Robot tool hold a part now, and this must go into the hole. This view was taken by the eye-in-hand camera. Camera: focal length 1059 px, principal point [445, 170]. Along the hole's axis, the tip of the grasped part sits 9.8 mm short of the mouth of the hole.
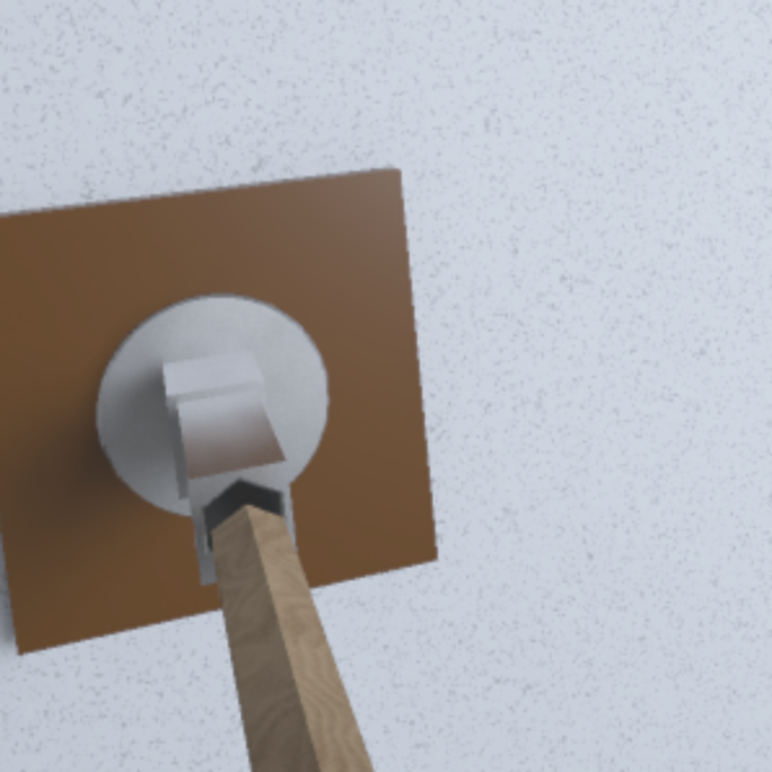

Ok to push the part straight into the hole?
Yes. It's lined up and straight, so slide it straight in.
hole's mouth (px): [244, 522]
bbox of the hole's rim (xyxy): [204, 482, 283, 562]
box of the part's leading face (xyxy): [211, 506, 287, 582]
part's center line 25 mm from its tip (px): [269, 618]
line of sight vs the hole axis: 23 degrees
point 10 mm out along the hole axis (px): [250, 546]
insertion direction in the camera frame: [-0.28, -0.07, 0.96]
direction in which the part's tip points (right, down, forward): [-0.29, -0.08, 0.95]
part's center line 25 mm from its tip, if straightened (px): [268, 615]
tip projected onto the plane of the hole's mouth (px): [243, 521]
